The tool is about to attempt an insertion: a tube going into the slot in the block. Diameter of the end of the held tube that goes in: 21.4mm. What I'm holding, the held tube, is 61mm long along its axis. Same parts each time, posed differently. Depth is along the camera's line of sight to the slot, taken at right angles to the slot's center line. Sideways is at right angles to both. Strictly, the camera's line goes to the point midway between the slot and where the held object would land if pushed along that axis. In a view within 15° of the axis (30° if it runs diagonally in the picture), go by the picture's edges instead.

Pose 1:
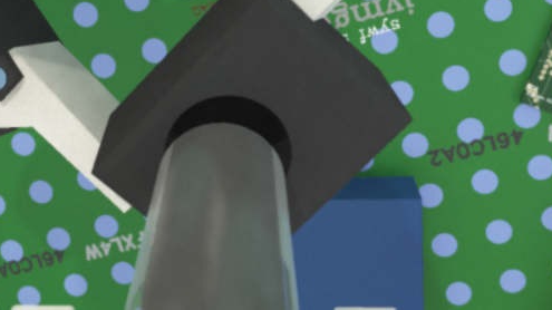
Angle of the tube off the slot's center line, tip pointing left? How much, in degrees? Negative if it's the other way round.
-2.8

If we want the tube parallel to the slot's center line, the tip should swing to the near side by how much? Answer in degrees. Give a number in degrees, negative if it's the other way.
0.1

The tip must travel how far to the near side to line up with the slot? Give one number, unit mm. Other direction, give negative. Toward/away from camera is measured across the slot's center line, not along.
2.3

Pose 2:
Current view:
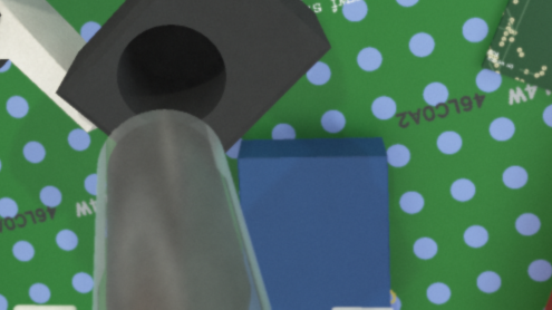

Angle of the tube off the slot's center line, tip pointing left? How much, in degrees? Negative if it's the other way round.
8.2

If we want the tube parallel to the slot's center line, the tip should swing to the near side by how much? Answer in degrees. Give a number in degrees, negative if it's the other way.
-1.2

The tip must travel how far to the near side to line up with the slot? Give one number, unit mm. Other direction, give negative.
5.0

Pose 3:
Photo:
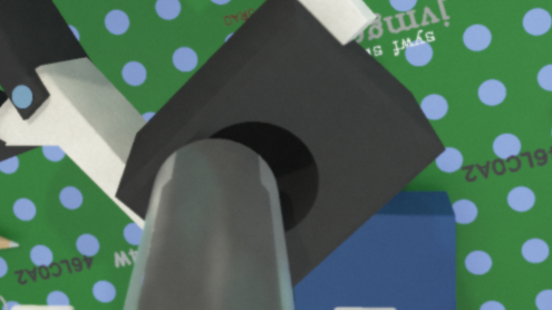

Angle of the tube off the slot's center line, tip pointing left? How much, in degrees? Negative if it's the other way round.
0.9

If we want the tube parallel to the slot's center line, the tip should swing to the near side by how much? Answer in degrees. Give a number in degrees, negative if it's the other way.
3.4

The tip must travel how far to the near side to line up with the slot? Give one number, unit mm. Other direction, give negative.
2.4

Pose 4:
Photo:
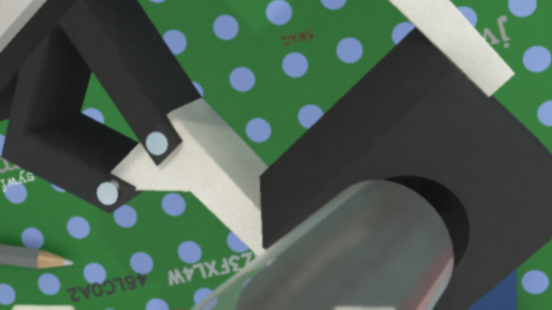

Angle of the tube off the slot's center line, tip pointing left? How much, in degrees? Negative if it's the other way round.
-24.2

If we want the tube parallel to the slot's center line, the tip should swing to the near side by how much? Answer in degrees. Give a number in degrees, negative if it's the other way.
19.6

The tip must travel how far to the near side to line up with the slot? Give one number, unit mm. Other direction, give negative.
-4.3

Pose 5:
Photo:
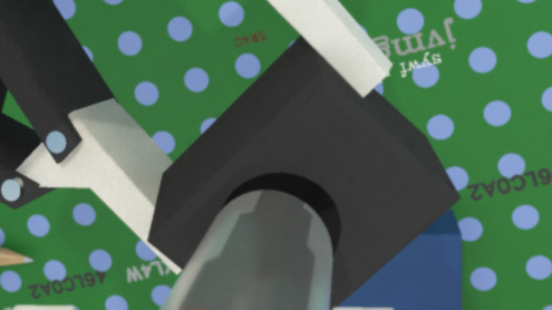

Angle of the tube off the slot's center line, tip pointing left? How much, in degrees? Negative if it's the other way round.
-7.2

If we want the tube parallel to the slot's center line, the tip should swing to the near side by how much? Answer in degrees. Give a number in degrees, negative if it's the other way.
14.5

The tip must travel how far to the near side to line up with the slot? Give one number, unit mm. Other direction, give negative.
-0.5

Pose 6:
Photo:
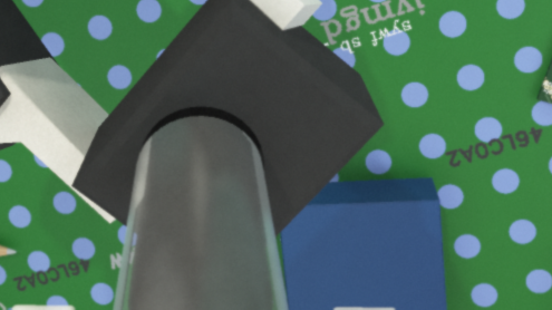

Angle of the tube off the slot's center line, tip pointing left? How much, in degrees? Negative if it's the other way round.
3.5

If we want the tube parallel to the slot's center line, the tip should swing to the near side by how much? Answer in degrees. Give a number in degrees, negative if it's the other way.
-1.5

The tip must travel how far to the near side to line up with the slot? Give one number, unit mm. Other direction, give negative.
-1.9

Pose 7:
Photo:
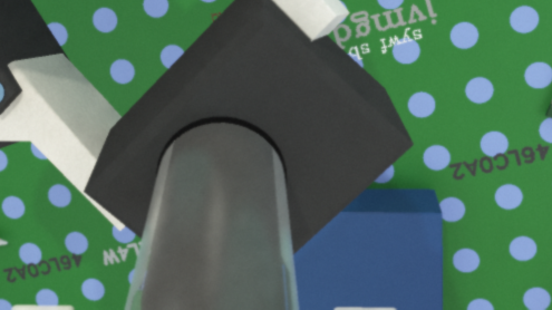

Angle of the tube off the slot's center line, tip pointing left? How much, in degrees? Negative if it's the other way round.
0.0

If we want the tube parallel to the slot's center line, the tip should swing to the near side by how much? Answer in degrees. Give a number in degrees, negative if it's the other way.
0.0

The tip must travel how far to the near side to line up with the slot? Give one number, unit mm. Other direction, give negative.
0.0
